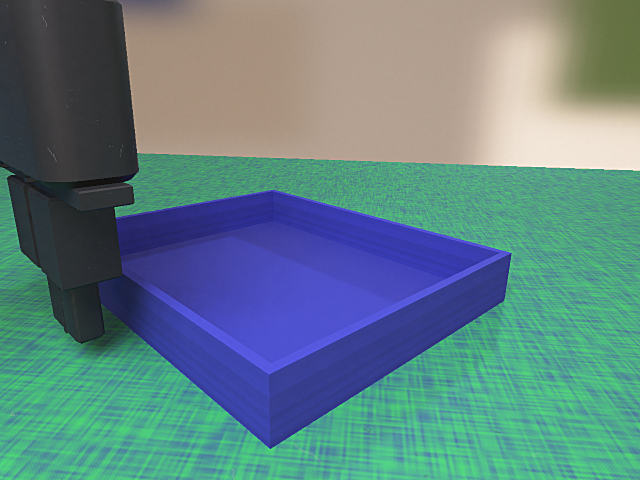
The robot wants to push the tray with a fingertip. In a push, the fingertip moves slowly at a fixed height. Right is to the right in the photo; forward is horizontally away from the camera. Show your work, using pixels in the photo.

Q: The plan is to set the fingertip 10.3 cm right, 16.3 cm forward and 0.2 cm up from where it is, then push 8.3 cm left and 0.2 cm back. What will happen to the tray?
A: Center of mass: [272, 273]
Path: [329, 217] to [214, 216]
Looking along the push, its line passes 9.6 cm right of the center of mass.
Pushing on the right turns it counterclockwise.
Answer: It slides, and turns counterclockwise by about 20° (seen from above).
